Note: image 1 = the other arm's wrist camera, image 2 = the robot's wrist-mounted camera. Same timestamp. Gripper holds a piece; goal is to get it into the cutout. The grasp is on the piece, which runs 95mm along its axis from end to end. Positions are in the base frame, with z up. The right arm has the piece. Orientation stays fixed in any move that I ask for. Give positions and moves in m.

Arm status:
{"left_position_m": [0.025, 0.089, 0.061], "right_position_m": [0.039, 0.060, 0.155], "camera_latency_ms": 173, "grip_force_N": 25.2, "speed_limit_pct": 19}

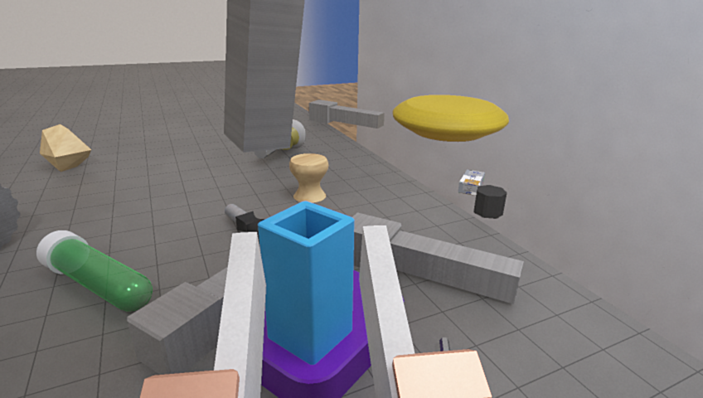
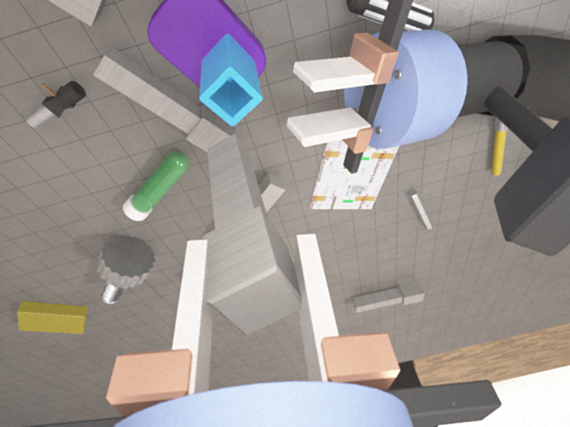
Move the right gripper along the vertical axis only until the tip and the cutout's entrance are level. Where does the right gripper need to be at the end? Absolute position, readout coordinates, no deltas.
[0.039, 0.060, 0.127]

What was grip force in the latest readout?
25.2 N

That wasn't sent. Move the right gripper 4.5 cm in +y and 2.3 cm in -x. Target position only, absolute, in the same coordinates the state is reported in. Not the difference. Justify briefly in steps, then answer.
Now at [0.039, 0.060, 0.155]
Move by [-0.023, 0.045, 0.000]
x: 0.039 - 0.023 = 0.016
y: 0.060 + 0.045 = 0.105
z: 0.155 + 0.000 = 0.155
Answer: [0.016, 0.105, 0.155]
